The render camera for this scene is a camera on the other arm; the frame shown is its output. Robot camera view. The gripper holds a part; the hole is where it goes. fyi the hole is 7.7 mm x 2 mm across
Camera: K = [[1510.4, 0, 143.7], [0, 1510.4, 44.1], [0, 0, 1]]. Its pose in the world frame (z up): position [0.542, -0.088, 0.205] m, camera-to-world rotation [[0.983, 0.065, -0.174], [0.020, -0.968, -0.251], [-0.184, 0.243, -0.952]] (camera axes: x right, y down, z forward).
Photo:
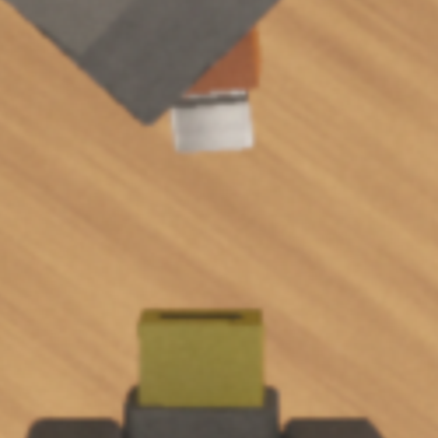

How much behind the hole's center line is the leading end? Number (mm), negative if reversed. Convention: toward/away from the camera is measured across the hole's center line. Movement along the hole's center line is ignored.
0.7
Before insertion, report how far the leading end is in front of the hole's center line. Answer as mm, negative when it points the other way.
-0.7
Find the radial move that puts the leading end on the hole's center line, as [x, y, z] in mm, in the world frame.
[-1.3, 0.0, 0.9]
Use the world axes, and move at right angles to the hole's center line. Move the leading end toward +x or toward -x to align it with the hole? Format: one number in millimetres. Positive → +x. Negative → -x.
-1.3
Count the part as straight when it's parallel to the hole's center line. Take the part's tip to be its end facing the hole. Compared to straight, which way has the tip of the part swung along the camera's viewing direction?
Away from the camera
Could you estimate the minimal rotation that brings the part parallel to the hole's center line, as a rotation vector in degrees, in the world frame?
[-13, -1, -4]
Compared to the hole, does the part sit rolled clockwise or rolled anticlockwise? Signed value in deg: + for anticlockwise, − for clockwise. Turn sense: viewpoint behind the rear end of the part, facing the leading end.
-2
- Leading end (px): (214, 147)
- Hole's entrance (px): (201, 316)
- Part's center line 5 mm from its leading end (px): (207, 95)
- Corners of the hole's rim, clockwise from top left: (159, 312), (244, 313), (243, 319), (157, 318)
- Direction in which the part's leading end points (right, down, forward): [0.13, 0.95, 0.29]
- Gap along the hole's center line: 15.3 mm
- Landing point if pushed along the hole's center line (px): (216, 314)
